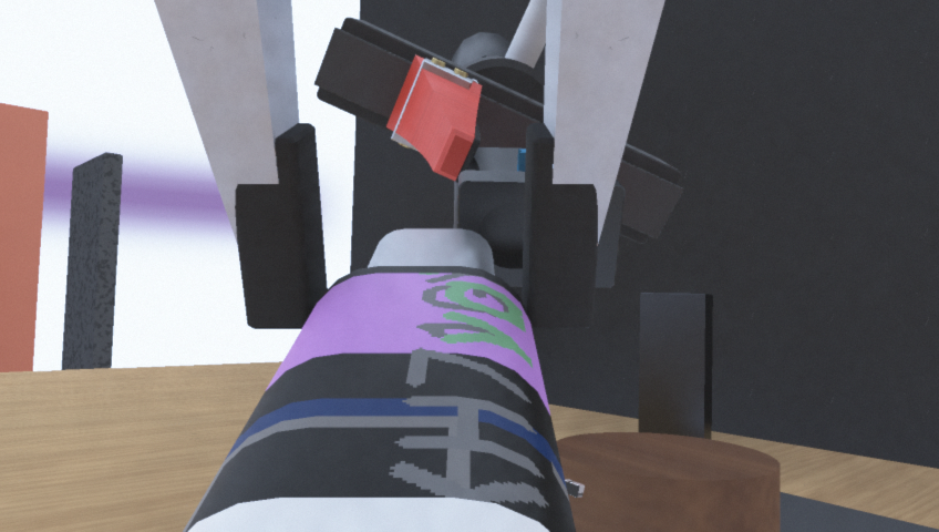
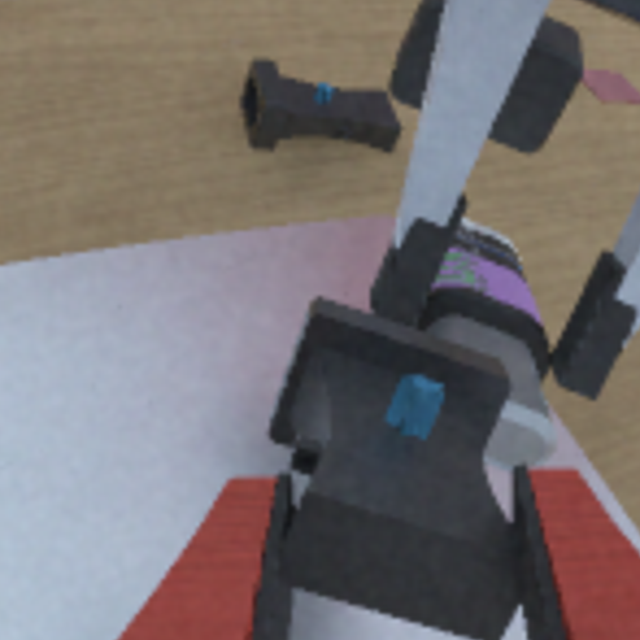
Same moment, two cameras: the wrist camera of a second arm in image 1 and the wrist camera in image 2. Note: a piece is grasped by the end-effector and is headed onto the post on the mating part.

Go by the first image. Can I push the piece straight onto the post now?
No. Swing the piece's tail end 4° away from the camera, pivoting on its leading end. Move the piece 19.2 mm left and 1.0 mm away from the camera. Then push it straight on.
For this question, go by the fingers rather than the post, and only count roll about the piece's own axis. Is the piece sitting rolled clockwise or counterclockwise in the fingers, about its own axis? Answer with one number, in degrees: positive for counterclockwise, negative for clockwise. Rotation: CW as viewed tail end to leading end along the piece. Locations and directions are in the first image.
-23
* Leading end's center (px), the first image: [539, 236]
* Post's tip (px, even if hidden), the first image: [434, 256]
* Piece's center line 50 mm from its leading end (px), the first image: [518, 171]
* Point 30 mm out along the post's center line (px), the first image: [440, 216]
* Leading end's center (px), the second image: [387, 388]
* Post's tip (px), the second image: [494, 437]
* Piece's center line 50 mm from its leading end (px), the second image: [405, 565]
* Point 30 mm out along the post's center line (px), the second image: [515, 544]
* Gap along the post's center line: 3.2 mm
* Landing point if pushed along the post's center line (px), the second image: [387, 379]
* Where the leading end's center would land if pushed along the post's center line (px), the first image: [540, 241]
